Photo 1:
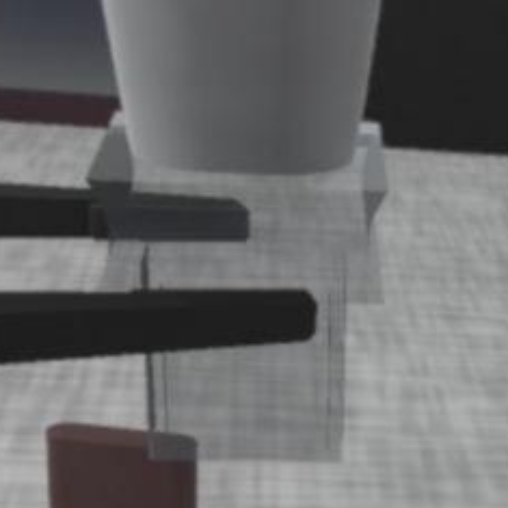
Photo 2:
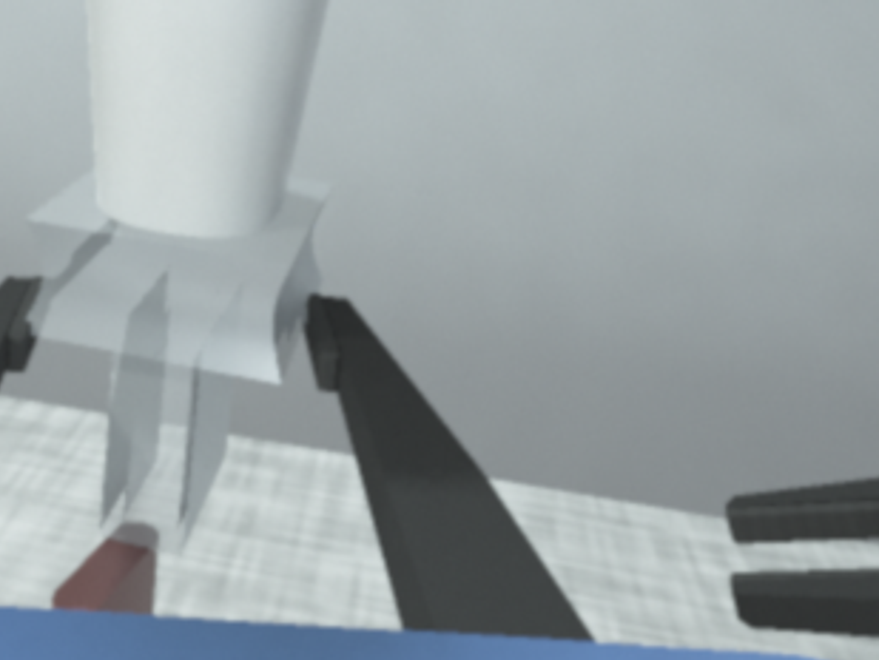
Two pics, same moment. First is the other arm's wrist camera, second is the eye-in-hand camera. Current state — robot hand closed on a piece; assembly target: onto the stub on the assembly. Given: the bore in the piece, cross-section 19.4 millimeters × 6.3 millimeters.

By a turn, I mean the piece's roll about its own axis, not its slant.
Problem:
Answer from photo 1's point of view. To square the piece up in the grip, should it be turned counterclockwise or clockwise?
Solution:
Counterclockwise

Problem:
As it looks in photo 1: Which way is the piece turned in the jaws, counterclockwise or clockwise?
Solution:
Clockwise

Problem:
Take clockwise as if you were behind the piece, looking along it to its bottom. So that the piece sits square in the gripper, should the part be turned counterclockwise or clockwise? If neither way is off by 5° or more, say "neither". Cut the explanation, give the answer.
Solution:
Counterclockwise

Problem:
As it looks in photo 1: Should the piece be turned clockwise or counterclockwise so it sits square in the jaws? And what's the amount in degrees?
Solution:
Counterclockwise, 14°
